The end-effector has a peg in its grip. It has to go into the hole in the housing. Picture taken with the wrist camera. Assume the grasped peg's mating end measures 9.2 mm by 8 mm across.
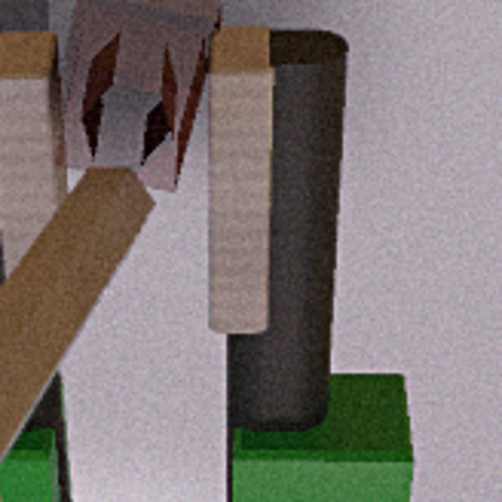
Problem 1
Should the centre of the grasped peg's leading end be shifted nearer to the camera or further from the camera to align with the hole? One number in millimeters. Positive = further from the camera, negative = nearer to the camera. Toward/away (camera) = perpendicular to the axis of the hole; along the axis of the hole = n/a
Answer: -3.3

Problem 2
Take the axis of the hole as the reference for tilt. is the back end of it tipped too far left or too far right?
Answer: left

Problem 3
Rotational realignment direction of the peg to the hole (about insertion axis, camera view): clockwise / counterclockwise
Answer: clockwise

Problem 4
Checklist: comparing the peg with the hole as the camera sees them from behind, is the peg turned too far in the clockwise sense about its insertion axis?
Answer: No

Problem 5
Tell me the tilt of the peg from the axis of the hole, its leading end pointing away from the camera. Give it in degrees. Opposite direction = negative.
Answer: 2

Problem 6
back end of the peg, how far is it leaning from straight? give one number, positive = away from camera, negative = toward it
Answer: -2°
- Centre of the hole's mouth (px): (127,128)
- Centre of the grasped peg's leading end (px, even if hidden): (114,201)
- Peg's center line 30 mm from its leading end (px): (32,325)
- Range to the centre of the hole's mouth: 18.2 cm
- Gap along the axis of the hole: 11.7 mm
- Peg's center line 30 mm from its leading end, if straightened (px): (96,344)
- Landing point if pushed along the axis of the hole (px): (120,156)
